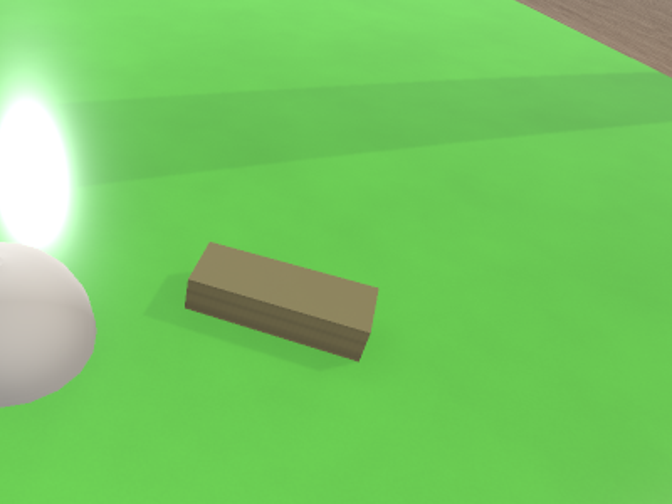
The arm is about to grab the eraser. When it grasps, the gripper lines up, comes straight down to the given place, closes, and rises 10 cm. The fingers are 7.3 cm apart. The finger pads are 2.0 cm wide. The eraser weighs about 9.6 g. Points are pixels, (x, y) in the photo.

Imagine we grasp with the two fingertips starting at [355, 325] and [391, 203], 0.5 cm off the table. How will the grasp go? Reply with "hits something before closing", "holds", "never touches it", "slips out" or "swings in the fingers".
hits something before closing
